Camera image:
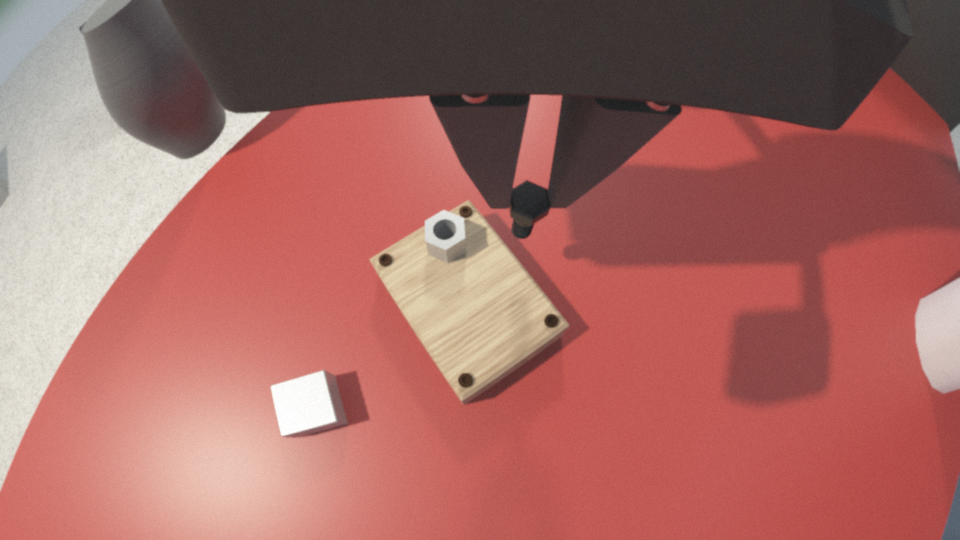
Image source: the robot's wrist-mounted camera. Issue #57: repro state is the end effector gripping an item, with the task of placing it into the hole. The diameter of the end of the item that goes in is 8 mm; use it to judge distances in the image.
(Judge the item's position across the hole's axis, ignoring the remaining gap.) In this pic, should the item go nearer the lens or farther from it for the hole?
Farther

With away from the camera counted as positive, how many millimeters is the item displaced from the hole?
-2 mm

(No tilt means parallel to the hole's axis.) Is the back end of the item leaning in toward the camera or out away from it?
toward

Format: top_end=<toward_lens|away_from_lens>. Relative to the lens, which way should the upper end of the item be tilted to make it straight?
top_end=away_from_lens

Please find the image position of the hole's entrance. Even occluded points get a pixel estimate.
[444, 229]

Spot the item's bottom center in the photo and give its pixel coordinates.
[521, 229]

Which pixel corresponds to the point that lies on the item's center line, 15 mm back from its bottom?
[525, 214]

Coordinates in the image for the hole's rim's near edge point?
[444, 239]

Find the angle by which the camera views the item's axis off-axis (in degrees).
22°

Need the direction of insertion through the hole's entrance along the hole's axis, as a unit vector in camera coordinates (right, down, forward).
[0.00, 0.40, 0.92]

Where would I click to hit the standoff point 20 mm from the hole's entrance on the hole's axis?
[440, 201]

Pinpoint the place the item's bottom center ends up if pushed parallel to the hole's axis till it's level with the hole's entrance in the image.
[520, 234]

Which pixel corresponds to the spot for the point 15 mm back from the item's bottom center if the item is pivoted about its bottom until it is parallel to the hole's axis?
[525, 209]
